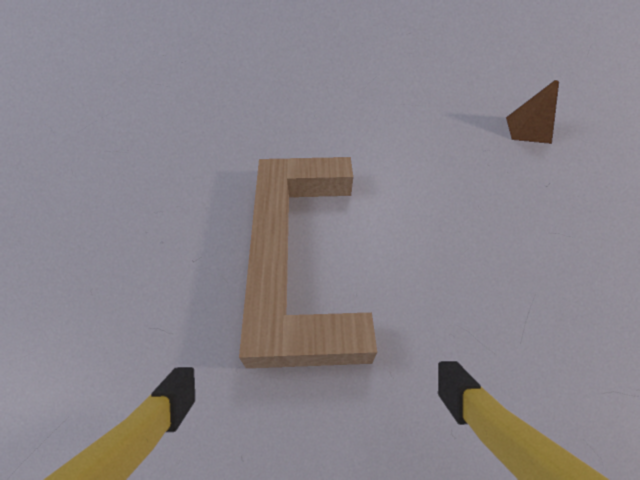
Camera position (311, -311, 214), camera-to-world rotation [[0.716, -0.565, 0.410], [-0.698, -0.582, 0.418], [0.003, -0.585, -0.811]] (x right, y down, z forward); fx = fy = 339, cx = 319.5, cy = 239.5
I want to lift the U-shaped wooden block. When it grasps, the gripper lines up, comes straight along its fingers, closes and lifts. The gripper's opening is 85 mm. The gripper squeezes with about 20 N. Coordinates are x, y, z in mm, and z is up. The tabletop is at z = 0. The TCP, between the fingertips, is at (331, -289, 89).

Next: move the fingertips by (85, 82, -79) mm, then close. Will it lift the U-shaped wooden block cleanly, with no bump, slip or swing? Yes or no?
No

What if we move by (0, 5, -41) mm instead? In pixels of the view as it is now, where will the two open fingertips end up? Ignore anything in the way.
(216, 397) and (402, 392)

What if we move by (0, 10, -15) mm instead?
(192, 373) and (405, 368)

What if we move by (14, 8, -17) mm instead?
(225, 353) and (428, 349)

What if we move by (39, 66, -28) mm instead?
(206, 251) and (361, 249)

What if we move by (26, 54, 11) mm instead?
(173, 235) and (373, 231)

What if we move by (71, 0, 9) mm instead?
(337, 252) and (540, 248)

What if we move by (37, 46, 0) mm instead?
(210, 246) and (398, 243)

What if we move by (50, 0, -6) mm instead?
(300, 300) and (500, 296)
